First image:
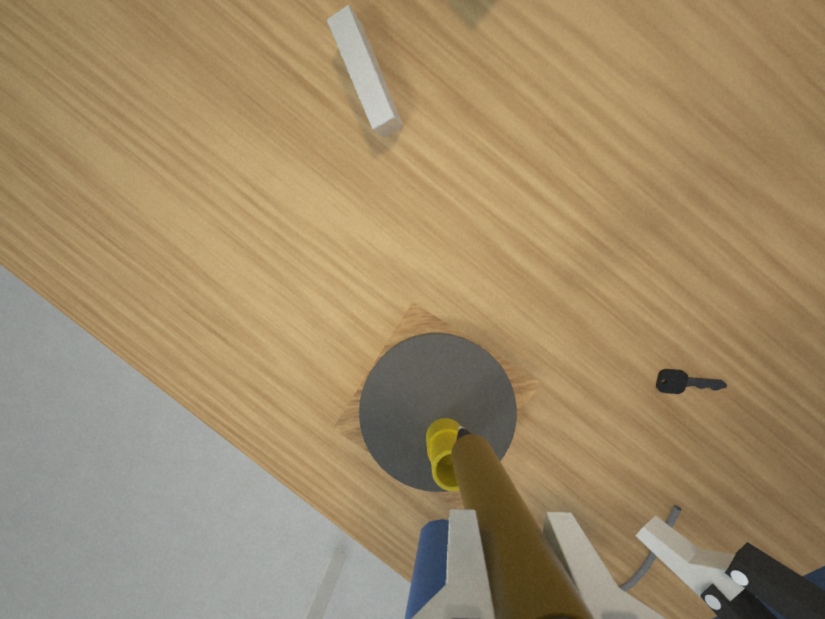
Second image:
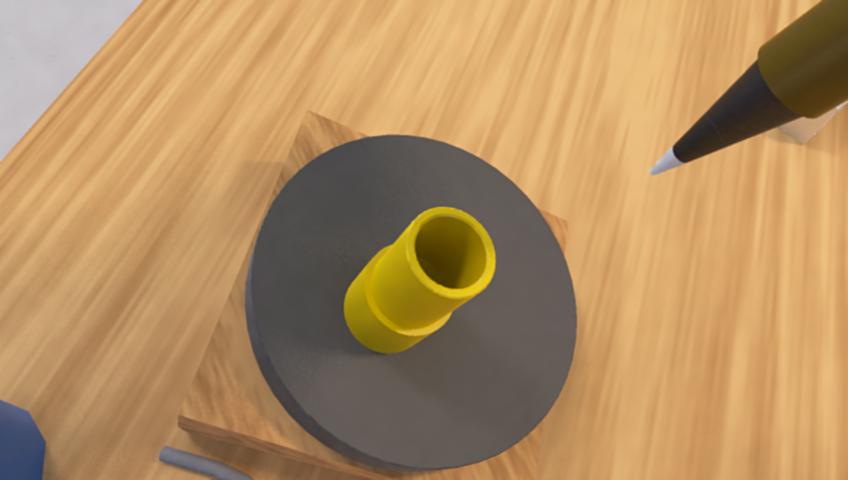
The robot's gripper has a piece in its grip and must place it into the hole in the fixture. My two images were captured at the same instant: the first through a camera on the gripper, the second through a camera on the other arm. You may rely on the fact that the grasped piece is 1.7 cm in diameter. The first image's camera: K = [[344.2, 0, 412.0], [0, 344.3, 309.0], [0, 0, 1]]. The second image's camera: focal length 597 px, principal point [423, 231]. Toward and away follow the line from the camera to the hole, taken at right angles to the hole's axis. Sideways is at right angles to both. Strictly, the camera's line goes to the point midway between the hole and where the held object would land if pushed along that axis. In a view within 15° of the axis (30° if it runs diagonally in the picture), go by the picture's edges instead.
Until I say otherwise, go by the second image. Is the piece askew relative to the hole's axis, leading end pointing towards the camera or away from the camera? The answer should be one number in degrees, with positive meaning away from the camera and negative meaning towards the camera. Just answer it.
-2

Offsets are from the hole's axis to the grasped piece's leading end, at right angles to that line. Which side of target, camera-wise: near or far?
Far.

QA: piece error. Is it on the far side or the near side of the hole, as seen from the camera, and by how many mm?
Far side, 35.7 mm

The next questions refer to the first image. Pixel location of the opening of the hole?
[452, 470]

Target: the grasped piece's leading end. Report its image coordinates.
[460, 427]

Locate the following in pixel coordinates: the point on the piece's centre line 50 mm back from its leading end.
[477, 469]

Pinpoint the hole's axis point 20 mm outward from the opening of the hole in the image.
[456, 487]

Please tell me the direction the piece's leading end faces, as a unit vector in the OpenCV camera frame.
[0.01, 0.04, 1.00]

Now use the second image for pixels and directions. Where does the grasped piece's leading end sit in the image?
[652, 172]

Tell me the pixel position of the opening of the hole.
[452, 251]

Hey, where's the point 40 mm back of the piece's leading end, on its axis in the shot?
[808, 68]

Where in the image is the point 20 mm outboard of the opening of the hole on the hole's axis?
[487, 220]

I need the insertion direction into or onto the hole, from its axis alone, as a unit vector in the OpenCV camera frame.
[-0.36, 0.38, 0.85]

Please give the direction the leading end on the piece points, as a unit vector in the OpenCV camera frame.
[-0.39, 0.39, 0.83]

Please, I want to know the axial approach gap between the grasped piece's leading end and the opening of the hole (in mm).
35.2 mm

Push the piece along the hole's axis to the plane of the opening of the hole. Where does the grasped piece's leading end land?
[568, 229]

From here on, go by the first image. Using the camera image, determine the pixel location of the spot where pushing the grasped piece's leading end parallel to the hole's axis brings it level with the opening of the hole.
[453, 407]

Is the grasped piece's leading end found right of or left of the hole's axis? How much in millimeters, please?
right, 10.7 mm
